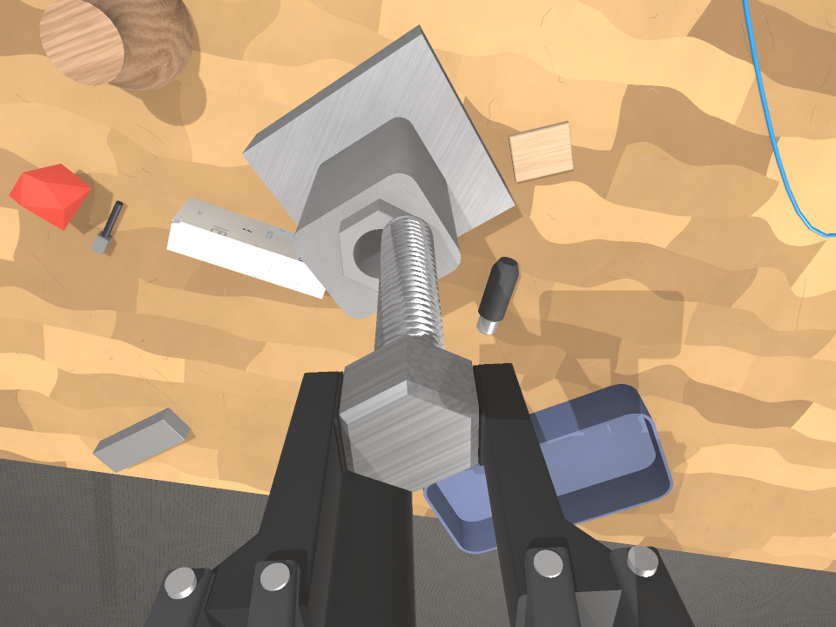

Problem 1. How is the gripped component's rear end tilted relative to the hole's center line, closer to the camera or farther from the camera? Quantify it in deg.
Farther, 1 degree
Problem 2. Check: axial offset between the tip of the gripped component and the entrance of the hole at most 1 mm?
Yes
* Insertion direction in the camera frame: [-0.03, -0.54, 0.84]
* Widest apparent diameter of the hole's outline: 56 px
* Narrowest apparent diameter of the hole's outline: 49 px
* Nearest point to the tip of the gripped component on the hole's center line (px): [381, 254]
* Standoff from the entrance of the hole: 0.3 mm
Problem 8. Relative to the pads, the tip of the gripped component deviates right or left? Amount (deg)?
0 degrees
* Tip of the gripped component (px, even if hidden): [407, 237]
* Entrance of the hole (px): [381, 254]
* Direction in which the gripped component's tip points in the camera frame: [-0.02, -0.55, 0.83]
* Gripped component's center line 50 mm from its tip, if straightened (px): [409, 307]
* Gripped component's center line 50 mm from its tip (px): [408, 309]
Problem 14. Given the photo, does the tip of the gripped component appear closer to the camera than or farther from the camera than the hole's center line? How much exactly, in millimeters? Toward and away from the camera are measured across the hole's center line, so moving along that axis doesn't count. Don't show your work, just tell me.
Closer, 7.6 mm
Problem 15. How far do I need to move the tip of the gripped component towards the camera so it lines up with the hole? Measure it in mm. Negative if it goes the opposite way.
-7.6
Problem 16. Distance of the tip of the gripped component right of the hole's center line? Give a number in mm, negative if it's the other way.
10.0
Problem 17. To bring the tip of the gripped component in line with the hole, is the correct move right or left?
Left
